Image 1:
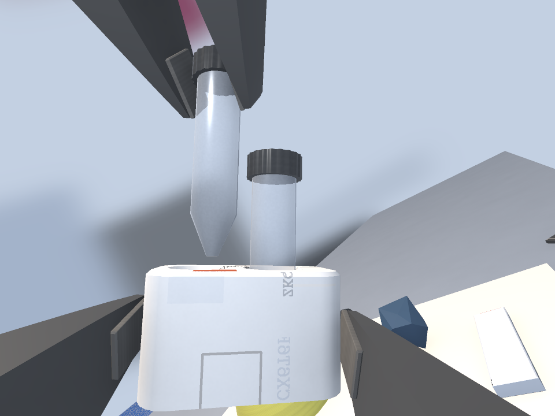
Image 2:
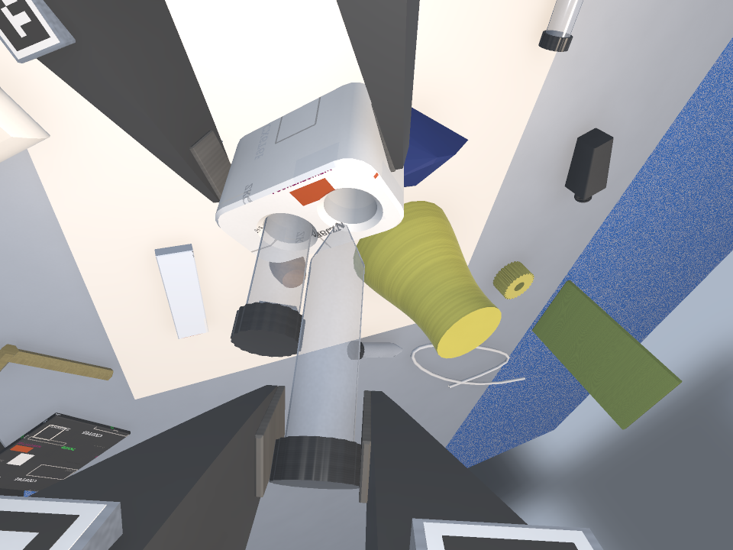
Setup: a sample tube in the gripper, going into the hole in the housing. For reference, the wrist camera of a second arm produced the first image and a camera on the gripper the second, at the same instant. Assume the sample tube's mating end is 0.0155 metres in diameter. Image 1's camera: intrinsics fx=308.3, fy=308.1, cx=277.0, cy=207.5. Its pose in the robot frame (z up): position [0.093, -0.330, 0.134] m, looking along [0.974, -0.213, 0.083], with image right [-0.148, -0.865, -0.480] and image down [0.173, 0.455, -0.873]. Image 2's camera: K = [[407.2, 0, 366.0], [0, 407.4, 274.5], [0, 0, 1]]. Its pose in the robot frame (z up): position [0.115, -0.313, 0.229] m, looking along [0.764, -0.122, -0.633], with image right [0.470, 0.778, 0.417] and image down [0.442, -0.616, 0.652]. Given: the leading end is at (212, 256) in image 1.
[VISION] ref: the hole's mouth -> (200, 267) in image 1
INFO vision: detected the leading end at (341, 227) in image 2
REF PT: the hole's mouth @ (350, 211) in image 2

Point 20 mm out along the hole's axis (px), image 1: (203, 206)
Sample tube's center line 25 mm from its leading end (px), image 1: (215, 182)
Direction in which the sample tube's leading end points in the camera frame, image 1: [-0.02, 0.99, -0.13]
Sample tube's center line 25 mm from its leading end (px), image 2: (333, 300)
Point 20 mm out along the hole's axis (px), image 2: (344, 267)
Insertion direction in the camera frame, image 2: [0.05, -0.85, 0.53]
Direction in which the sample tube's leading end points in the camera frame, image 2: [0.05, -0.85, 0.53]
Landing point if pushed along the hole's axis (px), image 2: (342, 217)
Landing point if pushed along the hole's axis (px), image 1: (211, 267)
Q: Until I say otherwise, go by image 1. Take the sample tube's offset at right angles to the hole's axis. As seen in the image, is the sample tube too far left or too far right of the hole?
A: Too far right
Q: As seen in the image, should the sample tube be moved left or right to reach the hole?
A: Left
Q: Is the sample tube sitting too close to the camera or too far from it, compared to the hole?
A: Too far
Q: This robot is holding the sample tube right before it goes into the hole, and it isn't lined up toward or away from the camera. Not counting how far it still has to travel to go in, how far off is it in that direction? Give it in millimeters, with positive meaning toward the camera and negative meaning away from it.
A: -1.3 mm
